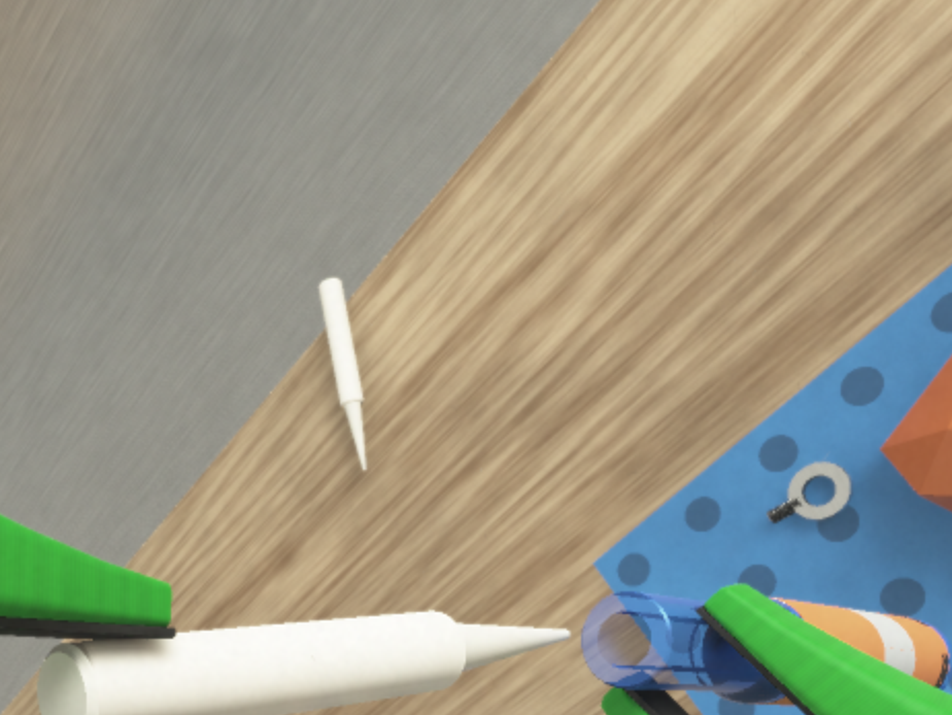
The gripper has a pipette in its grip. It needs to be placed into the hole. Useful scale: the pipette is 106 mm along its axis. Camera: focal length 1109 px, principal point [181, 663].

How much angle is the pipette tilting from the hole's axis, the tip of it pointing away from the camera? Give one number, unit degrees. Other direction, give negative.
1.5

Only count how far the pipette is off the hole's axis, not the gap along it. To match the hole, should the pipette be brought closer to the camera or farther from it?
Closer

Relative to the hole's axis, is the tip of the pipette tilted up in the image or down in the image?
up

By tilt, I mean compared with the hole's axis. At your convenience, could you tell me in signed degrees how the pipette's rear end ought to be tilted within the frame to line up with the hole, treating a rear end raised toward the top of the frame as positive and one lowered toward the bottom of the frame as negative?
+6.4°

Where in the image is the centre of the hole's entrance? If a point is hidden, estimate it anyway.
[623, 639]

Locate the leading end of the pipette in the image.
[565, 634]

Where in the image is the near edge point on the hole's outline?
[651, 642]

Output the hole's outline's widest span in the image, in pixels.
58 px

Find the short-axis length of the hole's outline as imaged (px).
53 px

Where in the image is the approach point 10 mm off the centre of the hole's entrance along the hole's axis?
[591, 637]

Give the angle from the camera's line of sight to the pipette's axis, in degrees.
31.5 deg

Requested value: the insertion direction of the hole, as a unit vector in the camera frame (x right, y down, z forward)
[0.78, 0.03, 0.62]

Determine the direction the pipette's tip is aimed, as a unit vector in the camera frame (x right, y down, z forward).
[0.77, -0.08, 0.63]

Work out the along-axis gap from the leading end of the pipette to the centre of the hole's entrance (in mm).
0.3 mm

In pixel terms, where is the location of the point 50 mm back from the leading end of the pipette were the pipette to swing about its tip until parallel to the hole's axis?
[374, 619]
